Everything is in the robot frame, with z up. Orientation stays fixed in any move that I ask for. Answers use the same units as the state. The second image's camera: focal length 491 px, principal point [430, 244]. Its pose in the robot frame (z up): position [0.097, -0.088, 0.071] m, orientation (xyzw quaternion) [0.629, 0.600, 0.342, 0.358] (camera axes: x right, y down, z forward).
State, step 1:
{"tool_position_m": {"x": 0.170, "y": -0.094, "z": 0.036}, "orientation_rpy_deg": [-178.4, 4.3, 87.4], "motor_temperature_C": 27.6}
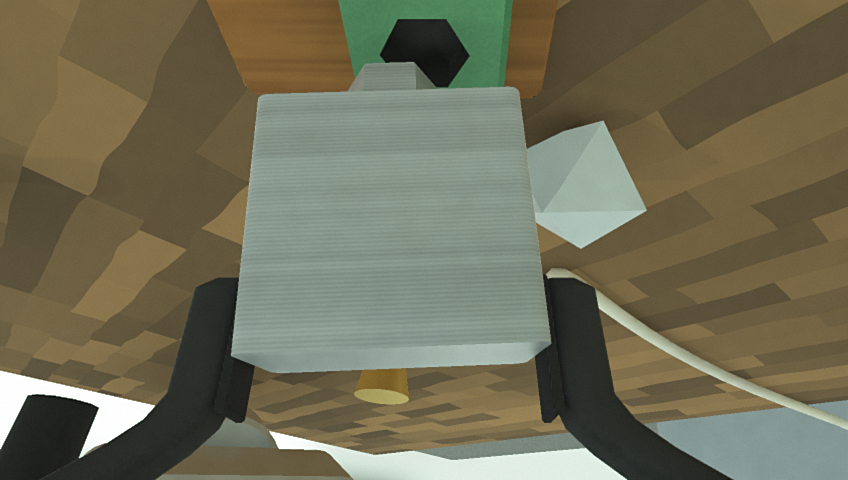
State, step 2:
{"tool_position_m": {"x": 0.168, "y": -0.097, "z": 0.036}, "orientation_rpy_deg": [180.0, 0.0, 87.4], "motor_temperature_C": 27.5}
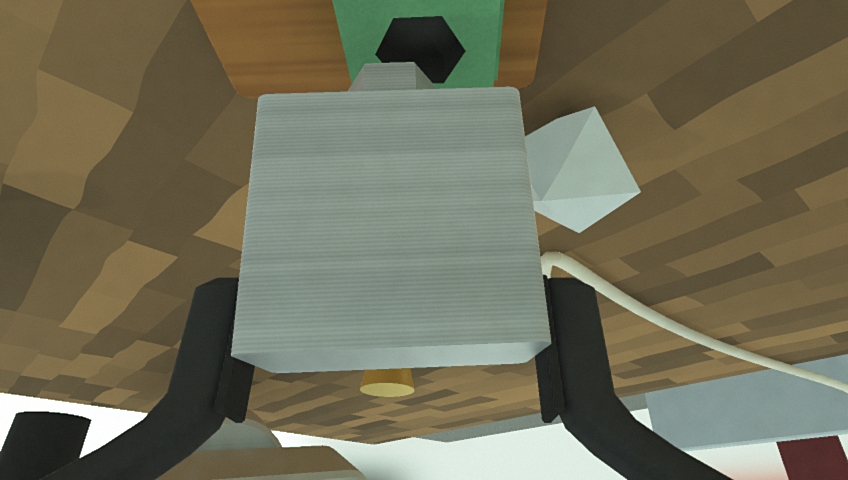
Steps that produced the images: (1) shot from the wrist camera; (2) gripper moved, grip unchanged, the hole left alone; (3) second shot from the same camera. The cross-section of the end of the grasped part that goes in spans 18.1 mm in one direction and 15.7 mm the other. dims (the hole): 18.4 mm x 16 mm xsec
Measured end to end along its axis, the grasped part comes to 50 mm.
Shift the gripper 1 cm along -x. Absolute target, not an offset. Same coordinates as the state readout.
{"x": 0.158, "y": -0.097, "z": 0.036}

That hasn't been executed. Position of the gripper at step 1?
{"x": 0.170, "y": -0.094, "z": 0.036}
